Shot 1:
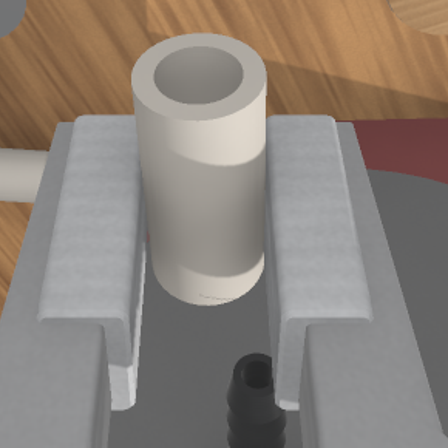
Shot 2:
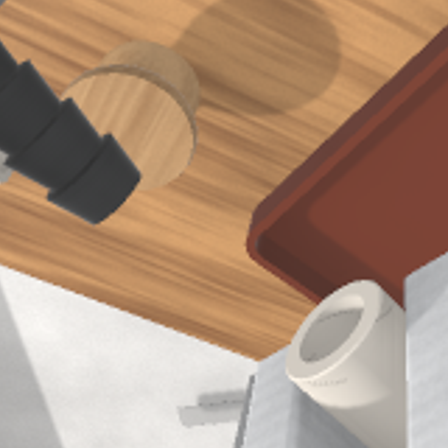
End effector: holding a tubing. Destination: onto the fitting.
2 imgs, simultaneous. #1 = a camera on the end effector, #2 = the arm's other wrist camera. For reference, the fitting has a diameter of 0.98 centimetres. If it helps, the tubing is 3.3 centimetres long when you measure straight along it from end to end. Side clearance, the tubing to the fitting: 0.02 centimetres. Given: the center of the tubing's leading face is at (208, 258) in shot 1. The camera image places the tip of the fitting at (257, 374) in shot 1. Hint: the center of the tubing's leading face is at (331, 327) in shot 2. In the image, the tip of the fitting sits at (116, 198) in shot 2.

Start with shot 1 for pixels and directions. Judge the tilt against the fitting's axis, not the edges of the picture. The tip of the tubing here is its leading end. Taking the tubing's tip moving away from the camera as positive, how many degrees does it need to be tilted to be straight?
-3°
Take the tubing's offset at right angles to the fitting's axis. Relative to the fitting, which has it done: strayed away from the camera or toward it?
toward
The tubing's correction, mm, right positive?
7 mm
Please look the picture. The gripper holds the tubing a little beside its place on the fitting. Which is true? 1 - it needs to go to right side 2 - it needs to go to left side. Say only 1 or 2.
1
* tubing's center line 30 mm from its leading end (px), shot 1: (199, 91)
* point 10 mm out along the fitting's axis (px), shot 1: (258, 333)
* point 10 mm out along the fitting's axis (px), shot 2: (182, 254)
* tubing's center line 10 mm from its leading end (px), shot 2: (383, 377)
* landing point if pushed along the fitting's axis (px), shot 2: (157, 171)
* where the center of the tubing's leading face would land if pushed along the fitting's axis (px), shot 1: (212, 384)
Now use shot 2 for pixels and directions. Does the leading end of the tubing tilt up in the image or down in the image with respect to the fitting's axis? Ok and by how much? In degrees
up, 1 deg
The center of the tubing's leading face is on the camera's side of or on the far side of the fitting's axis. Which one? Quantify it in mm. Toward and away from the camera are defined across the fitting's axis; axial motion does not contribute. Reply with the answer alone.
camera's side, 5 mm
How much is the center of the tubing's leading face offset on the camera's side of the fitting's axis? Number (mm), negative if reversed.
5
